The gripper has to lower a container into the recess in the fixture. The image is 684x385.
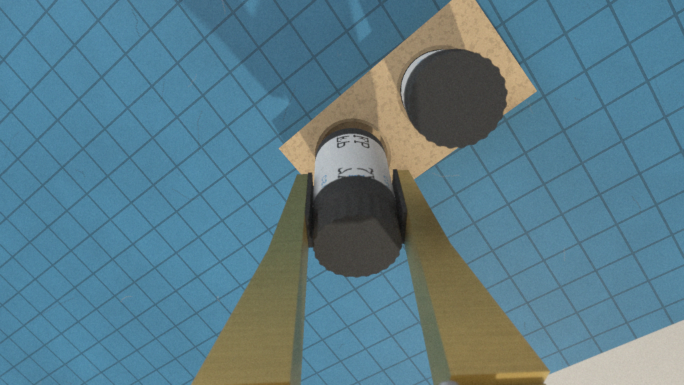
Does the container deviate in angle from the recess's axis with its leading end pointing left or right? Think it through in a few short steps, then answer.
Leading end at (350, 157)
50 mm back along its center line: (355, 222)
If it were straight, that would be at (338, 188)
The difference has a component of 16.6 px right
At about 2.49 px/mm, that's 16.6 / 2.49 = 6.7 mm
Its rear end leans asin(6.7 / 50) = 8° that way, so its leading end points left
Answer: left
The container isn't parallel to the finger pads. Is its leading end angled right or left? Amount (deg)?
0 degrees
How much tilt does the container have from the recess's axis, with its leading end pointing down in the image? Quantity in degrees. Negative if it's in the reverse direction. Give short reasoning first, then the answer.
Leading end at (350, 157)
50 mm back along its center line: (355, 222)
If it were straight, that would be at (338, 188)
The difference has a component of 35.9 px down in the image
At about 2.33 px/mm, that's 35.9 / 2.33 = 15.4 mm
Its rear end leans asin(15.4 / 50) = 18° that way, so its leading end points up in the image
Answer: -18
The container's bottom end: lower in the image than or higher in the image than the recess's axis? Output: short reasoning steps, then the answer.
Leading end at (350, 157), recess at (352, 156)
Gap along the axis ≈ 5.5 mm
Pushed straight in, it lands at (351, 154)
Its miss has a component of 2.1 px up in the image
Scale that way ≈ 1.85 px/mm
Offset = 2.1 / 1.85 = 1.1 mm
Answer: higher
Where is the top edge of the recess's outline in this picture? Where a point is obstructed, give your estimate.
(352, 122)
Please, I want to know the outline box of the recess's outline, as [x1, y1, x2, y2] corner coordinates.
[318, 122, 387, 189]
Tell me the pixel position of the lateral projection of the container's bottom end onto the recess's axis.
(351, 159)
